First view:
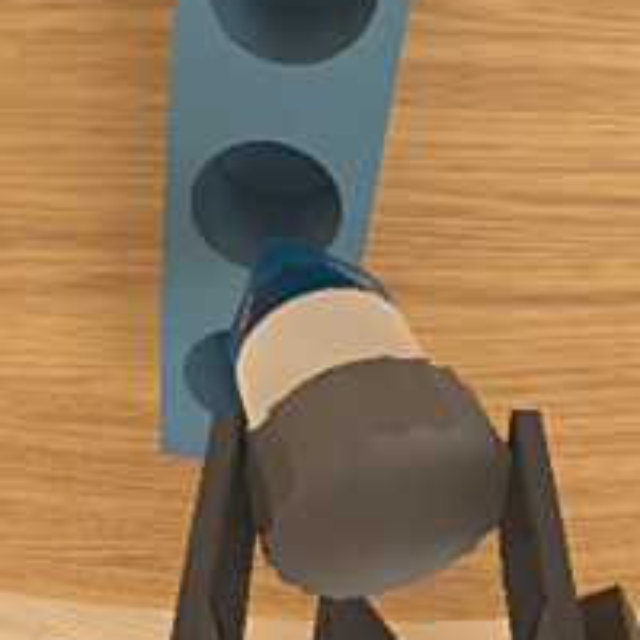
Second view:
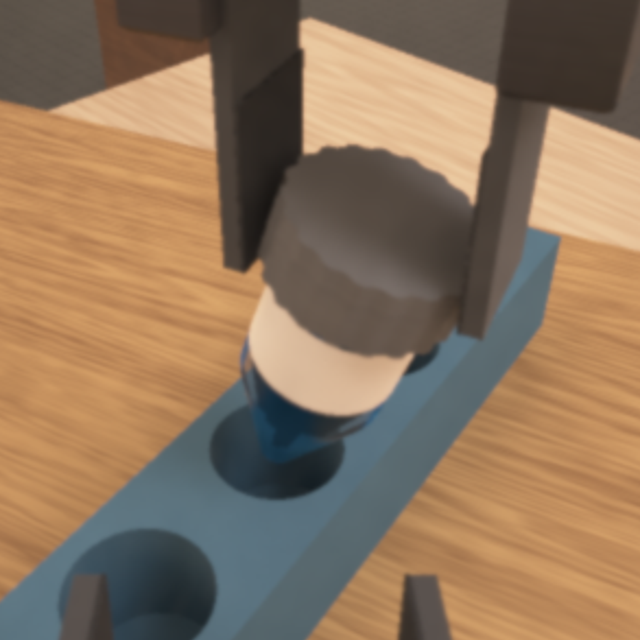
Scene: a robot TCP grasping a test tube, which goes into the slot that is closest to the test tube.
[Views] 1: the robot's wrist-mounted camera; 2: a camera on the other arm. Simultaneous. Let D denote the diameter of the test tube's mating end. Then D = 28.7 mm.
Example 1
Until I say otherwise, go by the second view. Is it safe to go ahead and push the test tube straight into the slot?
Not yet. Tilt the test tube's back end 16° to the left and 9° further from the camera, pivoting on its tip. Shift the test tube 6.0 mm further from the camera. Then push it straight in.
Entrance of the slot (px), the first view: (265, 209)
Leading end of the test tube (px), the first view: (278, 249)
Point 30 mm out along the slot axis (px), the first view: (246, 304)
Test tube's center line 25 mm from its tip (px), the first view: (311, 330)
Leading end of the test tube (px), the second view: (276, 448)
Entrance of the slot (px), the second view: (276, 446)
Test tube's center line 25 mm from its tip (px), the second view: (311, 377)
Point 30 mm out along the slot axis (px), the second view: (274, 343)
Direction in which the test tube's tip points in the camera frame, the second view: [-0.25, 0.66, 0.71]
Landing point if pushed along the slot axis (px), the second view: (277, 467)
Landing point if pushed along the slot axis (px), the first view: (281, 232)
